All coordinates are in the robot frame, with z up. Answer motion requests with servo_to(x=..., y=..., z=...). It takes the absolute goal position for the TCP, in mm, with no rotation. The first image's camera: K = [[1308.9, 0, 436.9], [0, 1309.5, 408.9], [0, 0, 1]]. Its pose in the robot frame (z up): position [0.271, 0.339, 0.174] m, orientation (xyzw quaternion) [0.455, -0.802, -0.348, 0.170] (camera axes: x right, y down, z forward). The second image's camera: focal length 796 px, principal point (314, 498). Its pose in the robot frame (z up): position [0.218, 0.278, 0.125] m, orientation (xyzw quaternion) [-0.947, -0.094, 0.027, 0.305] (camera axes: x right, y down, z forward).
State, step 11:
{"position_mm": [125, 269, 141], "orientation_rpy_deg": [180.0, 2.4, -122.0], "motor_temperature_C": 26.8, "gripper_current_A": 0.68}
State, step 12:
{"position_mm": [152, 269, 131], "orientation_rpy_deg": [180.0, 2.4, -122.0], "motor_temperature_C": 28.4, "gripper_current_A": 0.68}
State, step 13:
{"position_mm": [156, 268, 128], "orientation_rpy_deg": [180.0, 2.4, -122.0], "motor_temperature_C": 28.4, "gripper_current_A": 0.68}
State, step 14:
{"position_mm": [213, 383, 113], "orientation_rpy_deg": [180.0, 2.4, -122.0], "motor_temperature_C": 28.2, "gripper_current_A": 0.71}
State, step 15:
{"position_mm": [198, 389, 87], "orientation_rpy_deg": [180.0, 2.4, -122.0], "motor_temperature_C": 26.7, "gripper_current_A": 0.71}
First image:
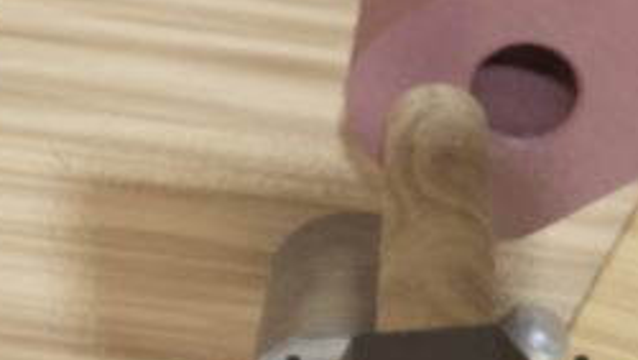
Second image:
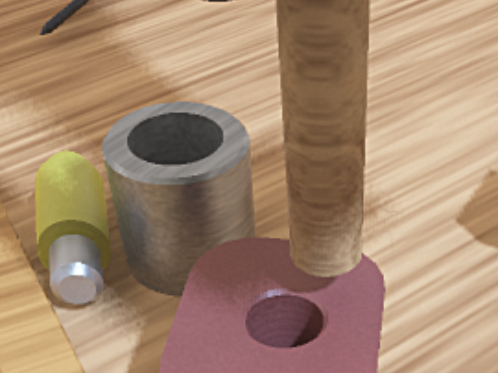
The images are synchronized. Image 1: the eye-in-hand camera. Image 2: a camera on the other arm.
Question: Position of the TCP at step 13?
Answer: [156, 268, 128]

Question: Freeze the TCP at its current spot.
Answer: servo_to(x=198, y=389, z=87)

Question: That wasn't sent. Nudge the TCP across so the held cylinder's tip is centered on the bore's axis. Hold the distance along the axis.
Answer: servo_to(x=192, y=380, z=87)
